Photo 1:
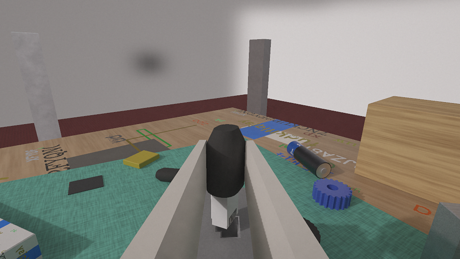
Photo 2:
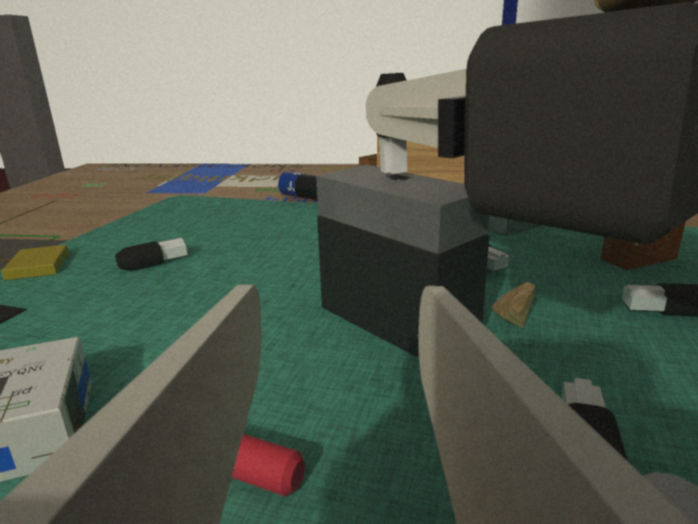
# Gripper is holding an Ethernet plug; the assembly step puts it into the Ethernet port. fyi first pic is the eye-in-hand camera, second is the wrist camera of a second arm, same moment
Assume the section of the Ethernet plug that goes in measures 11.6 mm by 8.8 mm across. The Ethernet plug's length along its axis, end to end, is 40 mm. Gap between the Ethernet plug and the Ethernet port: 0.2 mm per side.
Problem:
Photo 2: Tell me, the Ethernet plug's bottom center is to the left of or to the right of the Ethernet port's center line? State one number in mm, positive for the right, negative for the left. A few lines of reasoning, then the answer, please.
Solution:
Bottom at (394, 171), Ethernet port at (399, 177)
Gap along the axis ≈ 2.8 mm
Pushed straight in, it lands at (394, 177)
Its miss has a component of 5.2 px to the left
Scale that way ≈ 2.31 px/mm
Offset = 5.2 / 2.31 = 2.3 mm
Answer: -2.3

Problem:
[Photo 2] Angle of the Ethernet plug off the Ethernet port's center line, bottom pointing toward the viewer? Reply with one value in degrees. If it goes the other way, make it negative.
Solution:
2

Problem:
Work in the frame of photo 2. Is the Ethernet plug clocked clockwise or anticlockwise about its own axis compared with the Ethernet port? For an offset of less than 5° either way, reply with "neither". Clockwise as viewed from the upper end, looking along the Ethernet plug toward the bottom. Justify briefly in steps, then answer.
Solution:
Across its bottom, its midline runs from (385, 172) to (404, 170)
Matched to the Ethernet port, that would run from (387, 172) to (401, 169)
So it's rolled about 25° clockwise
Answer: Clockwise

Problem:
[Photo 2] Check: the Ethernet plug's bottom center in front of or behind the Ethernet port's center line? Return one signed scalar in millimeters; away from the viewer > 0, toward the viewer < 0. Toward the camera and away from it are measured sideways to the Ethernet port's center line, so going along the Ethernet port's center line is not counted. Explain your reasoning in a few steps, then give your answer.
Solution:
Photo 2: bottom at (394, 171), Ethernet port at (399, 177)
Photo 1: bottom at (225, 218), Ethernet port at (230, 226)
Let g be the gap along the axis, d the offset away from photo 2's camera, and s the offset to the right in photo 2
s ≈ -2.3 mm
In photo 2 it looks 2.6 mm out along the axis: 0.97 g + 0.23 d = 2.6
In photo 1 it looks -2.1 mm across the axis (right is positive): 0.71 d + 0.7 s = -2.1
Solving: g = 2.8 mm, d = -0.7 mm
Answer: -0.7
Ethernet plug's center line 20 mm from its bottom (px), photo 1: (225, 175)
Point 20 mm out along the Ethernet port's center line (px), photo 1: (231, 184)
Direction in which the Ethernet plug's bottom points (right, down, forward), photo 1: [-0.01, 0.96, 0.26]
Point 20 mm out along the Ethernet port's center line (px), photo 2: (400, 130)
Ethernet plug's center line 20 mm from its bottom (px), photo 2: (393, 123)
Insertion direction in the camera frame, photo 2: [0.03, 0.92, 0.38]
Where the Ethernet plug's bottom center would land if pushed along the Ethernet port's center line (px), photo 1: (225, 224)
